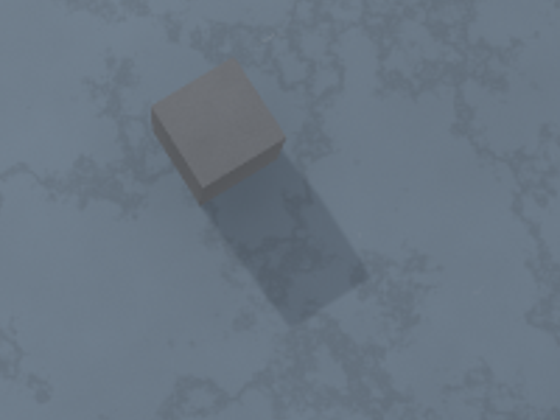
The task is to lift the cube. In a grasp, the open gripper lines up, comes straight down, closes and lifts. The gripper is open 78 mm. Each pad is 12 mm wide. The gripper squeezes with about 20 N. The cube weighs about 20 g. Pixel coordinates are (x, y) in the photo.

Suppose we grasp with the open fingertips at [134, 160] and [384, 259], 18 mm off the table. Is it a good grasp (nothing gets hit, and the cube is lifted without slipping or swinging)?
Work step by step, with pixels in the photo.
Way in: clear.
The fingers overlap it by 10 mm from their tips.
They only catch its edge, so the first finger pushes it aside.
Answer: No
